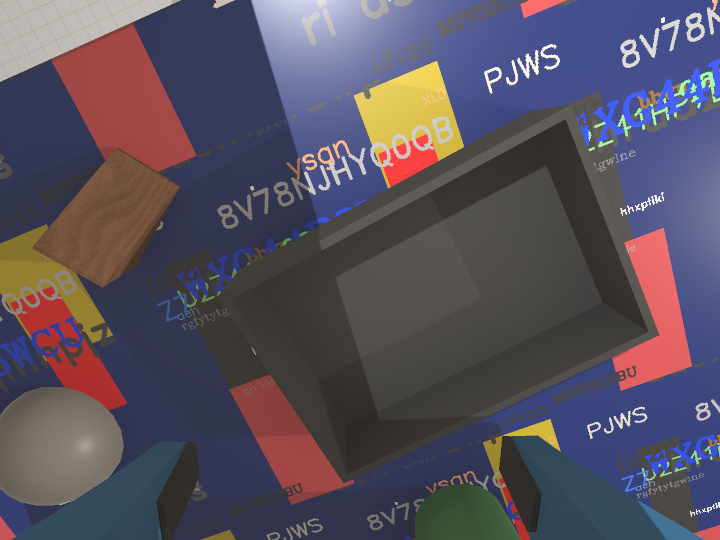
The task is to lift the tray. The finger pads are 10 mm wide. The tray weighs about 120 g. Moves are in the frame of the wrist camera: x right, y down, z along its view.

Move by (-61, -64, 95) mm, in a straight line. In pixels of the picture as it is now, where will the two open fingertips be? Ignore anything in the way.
(139, 235) and (307, 233)

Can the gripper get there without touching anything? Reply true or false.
false
